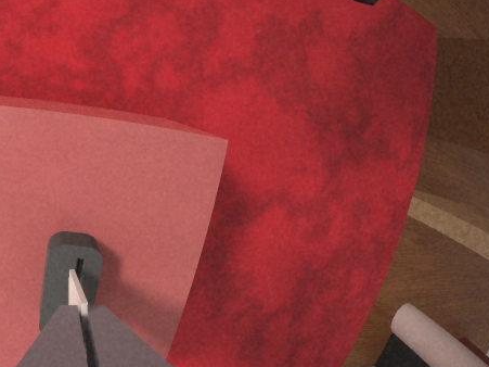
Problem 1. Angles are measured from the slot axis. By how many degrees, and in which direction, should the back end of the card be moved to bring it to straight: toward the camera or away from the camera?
6°, away from the camera
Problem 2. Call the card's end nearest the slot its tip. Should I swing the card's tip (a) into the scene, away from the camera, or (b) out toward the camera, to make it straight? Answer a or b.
b
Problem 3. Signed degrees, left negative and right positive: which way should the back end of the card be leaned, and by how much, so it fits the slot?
-5°
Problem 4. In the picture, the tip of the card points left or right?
left
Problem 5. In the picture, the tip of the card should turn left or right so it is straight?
right
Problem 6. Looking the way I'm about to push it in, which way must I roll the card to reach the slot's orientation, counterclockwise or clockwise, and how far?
Clockwise, 7°.
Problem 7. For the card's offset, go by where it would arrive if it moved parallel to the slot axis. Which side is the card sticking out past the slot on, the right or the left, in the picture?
left
